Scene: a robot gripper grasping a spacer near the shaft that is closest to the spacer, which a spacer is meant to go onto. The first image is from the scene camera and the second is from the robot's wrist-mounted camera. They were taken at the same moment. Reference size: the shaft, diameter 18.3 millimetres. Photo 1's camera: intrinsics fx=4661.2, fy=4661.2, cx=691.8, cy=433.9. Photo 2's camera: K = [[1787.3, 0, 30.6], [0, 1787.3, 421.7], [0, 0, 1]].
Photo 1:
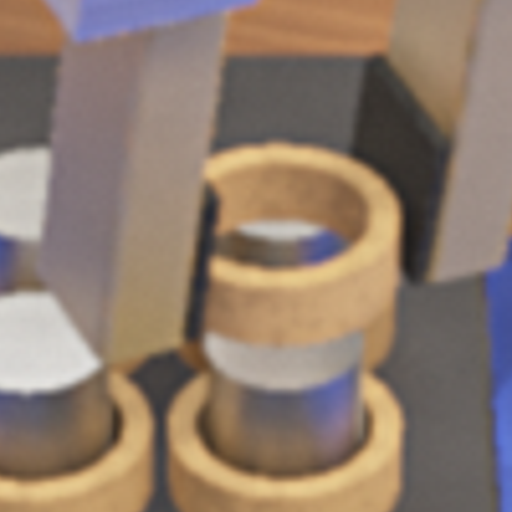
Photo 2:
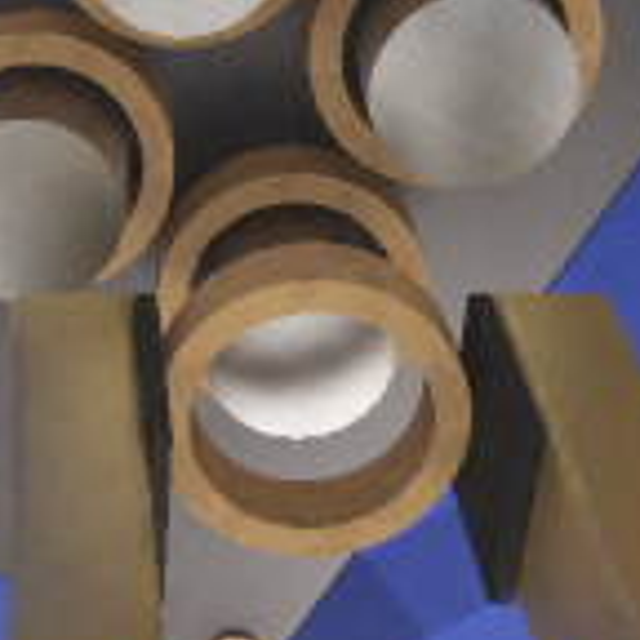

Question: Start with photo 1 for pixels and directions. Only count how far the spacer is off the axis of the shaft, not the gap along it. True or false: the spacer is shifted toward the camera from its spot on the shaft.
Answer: False
